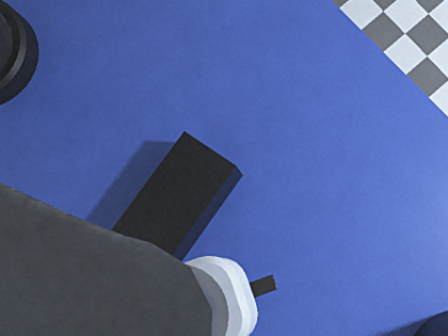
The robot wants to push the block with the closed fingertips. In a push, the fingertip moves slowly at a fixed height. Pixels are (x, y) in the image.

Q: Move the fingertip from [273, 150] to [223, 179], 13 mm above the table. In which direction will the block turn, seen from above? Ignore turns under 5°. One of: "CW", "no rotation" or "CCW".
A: no rotation
